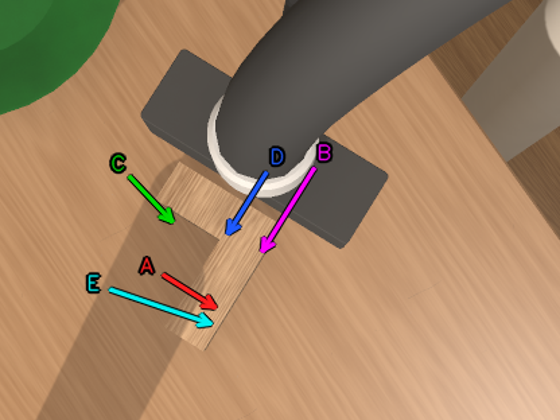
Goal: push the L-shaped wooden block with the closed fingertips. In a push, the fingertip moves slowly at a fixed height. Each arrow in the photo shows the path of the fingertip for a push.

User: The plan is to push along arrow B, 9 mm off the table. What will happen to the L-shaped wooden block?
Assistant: It slides, and turns clockwise by about 20° (seen from above).
